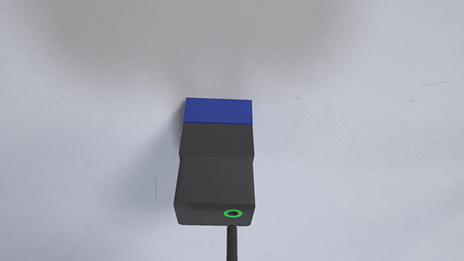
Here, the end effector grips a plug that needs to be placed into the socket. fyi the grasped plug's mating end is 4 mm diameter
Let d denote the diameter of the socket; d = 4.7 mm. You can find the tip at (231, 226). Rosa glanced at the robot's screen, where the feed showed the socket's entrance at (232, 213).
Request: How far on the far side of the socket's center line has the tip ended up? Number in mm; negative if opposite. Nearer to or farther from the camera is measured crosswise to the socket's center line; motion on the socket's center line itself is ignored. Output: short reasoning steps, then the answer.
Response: Tip at (231, 226), socket at (232, 213)
Gap along the axis ≈ 7.4 mm
Pushed straight in, it lands at (231, 207)
Its miss has a component of 5.9 px towards the camera
Scale that way ≈ 1.05 px/mm
Offset = 5.9 / 1.05 = 5.6 mm
Answer: -5.6
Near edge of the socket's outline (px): (232, 211)
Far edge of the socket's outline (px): (232, 215)
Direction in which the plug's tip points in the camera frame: [0.00, -0.76, 0.65]
